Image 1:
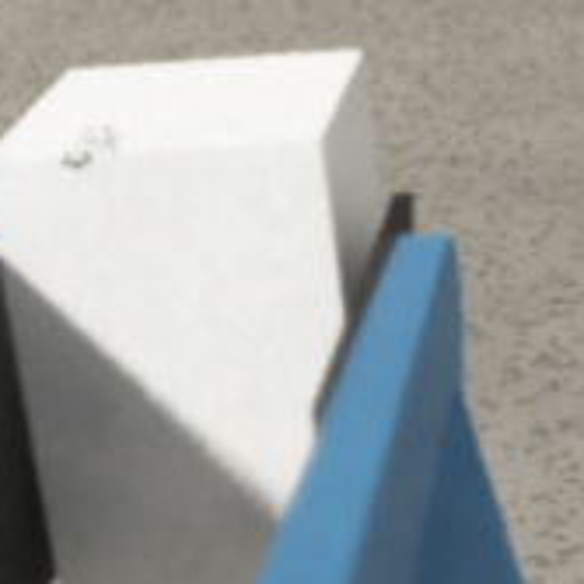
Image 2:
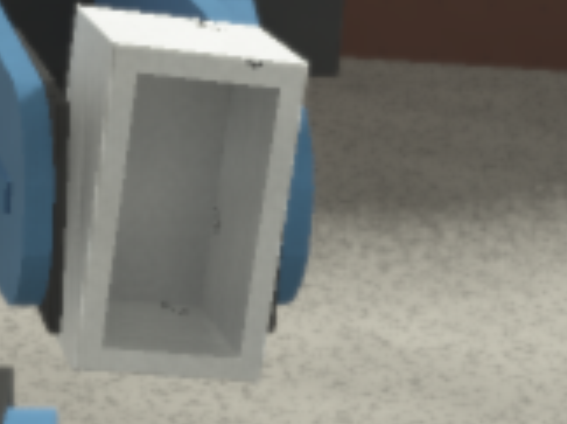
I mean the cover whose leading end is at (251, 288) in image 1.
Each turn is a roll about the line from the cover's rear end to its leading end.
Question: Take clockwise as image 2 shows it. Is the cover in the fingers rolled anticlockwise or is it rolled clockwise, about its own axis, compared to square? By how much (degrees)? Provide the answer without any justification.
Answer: 5° clockwise
